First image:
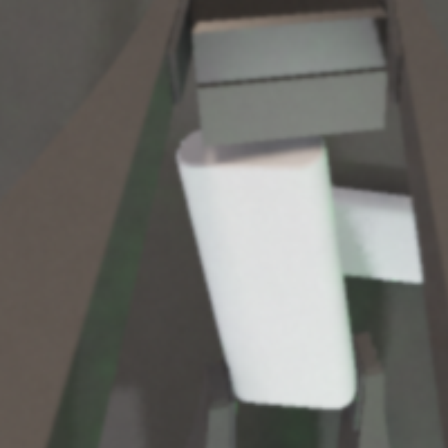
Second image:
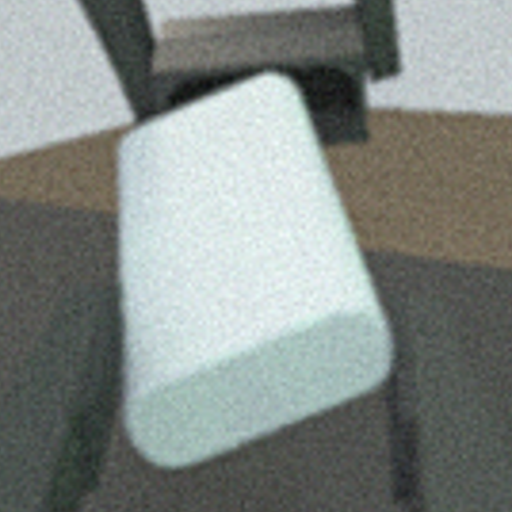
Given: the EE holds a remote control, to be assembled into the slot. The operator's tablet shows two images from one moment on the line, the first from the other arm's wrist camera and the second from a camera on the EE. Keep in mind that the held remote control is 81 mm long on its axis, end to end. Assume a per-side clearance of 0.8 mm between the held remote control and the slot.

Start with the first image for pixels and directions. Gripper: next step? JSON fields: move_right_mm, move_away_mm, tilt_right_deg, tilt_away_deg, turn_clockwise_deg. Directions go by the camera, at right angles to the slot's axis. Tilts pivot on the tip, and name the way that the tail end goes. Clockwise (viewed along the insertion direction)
{"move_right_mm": 9.1, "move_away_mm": 0.4, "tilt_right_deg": -6, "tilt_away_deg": 1, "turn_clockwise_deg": 17}
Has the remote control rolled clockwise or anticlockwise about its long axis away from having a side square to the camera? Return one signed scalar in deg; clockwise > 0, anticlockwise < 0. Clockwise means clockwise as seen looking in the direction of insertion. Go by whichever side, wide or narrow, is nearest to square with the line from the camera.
-20.2
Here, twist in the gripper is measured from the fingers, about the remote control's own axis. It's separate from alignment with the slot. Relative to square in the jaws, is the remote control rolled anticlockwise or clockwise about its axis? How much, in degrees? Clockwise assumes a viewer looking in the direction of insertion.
anticlockwise, 23.5°
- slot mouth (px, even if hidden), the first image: [289, 110]
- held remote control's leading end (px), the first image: [250, 146]
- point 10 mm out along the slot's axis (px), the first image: [290, 146]
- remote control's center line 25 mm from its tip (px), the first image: [265, 229]
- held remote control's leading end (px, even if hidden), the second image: [211, 133]
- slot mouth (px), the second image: [263, 107]
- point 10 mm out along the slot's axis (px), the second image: [263, 130]
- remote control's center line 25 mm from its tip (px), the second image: [222, 192]
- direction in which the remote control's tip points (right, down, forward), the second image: [-0.14, -0.42, 0.90]
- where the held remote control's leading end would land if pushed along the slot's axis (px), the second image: [212, 113]
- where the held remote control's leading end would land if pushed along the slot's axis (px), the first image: [248, 114]
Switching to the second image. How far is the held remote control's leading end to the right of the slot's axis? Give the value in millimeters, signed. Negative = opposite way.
-9
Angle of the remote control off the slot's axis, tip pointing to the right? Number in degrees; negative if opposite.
-5.5
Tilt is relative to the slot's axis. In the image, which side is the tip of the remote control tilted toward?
Left
